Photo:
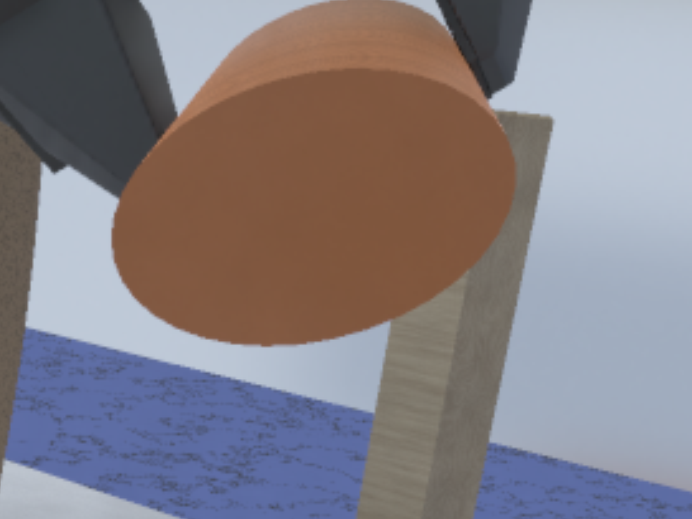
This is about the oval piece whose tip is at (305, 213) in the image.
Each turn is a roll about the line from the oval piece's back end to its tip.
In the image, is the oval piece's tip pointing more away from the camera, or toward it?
Toward
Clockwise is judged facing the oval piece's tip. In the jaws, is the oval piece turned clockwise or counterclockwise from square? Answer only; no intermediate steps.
Clockwise
